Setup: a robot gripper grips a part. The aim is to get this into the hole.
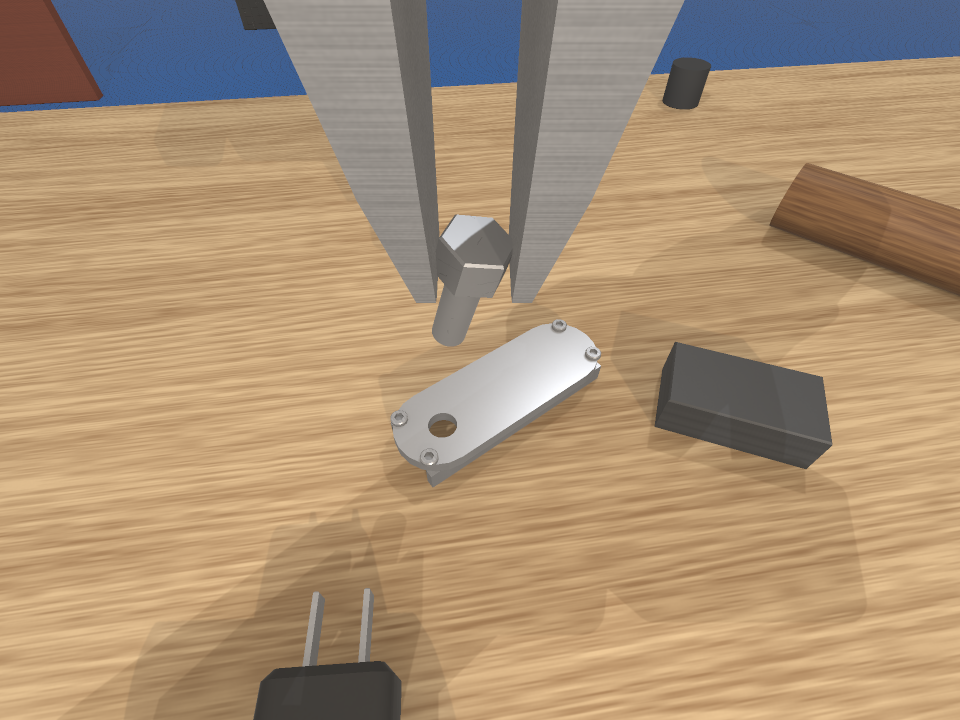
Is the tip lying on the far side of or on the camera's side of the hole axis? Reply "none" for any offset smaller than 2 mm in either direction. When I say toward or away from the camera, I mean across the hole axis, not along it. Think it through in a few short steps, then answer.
Tip at (448, 332), hole at (442, 425)
Gap along the axis ≈ 42.4 mm
Pushed straight in, it lands at (454, 423)
Its miss has a component of 0.8 px away from the camera
Scale that way ≈ 2.6 px/mm
Offset = 0.8 / 2.6 = 0.3 mm
Answer: none
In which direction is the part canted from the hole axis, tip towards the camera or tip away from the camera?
away
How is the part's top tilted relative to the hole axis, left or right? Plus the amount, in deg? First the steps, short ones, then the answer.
Tip at (448, 332)
30 mm back along its center line: (476, 249)
If it were straight, that would be at (442, 232)
The difference has a component of 31.7 px right
At about 4.82 px/mm, that's 31.7 / 4.82 = 6.6 mm
Its top leans asin(6.6 / 30) = 13° that way, so its tip points left
Answer: right, 13°
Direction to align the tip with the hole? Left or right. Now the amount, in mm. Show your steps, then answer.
Tip at (448, 332), hole at (442, 425)
Gap along the axis ≈ 42.4 mm
Pushed straight in, it lands at (454, 423)
Its miss has a component of 11.9 px right
Scale that way ≈ 3.09 px/mm
Offset = 11.9 / 3.09 = 3.9 mm
Answer: left, 3.9 mm
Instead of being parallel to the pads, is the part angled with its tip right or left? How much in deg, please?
left, 13°
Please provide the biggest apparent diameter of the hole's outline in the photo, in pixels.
29 px
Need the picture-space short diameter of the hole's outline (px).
24 px
